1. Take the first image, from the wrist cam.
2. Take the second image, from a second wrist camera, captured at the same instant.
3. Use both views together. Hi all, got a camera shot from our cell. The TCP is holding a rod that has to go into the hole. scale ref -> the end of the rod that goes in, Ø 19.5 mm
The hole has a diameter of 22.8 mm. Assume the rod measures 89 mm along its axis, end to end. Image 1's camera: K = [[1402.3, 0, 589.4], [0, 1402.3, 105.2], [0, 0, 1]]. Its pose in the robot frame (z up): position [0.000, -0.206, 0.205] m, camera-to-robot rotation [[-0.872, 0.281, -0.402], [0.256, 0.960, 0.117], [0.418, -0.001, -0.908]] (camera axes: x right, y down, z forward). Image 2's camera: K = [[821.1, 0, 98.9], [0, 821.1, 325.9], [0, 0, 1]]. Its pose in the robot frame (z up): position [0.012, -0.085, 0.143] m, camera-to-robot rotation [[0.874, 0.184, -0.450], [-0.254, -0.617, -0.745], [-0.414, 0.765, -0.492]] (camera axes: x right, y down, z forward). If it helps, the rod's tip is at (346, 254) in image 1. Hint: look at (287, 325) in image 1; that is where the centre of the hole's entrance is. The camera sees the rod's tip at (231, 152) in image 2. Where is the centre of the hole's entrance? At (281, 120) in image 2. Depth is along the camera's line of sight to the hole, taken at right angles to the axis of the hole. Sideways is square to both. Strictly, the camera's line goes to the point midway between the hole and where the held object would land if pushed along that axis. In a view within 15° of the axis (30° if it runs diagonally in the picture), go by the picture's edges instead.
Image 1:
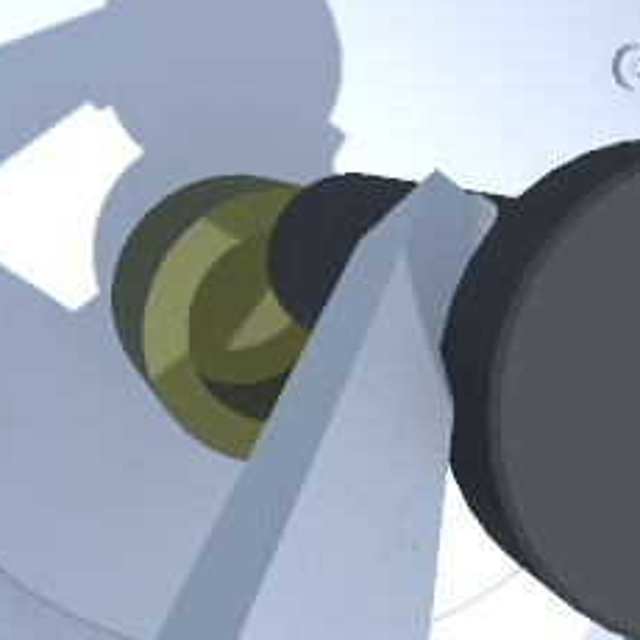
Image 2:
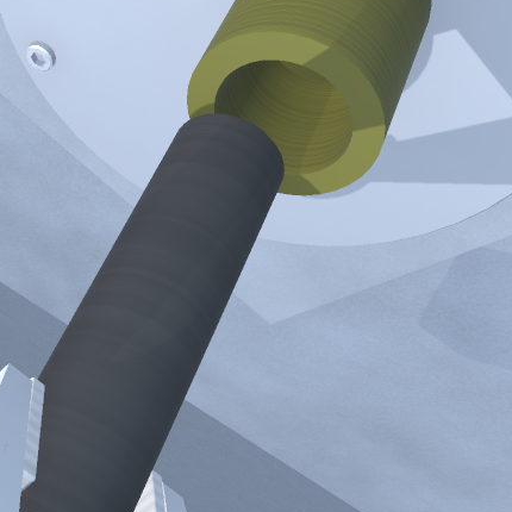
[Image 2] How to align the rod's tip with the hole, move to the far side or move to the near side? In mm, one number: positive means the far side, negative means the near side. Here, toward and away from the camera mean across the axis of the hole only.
-9.2
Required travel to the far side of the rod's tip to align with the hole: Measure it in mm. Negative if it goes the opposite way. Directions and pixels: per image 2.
-9.2
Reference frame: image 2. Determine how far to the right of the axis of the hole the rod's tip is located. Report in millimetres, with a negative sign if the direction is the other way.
-5.0
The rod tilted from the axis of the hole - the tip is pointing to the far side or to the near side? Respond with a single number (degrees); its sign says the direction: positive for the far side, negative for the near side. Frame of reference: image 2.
0.0
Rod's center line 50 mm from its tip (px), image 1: (499, 310)
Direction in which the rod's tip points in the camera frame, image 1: [-0.42, 0.00, 0.91]
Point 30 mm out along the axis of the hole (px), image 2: (217, 255)
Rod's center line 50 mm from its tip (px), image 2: (111, 389)
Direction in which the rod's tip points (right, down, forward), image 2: [0.41, -0.77, 0.49]
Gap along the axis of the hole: 1.9 mm
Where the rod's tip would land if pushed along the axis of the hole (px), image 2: (235, 145)
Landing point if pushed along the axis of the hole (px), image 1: (342, 253)
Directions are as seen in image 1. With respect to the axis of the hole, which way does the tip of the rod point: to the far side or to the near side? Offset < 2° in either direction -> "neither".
neither
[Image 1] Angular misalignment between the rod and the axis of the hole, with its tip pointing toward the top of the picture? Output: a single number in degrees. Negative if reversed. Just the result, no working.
0.0
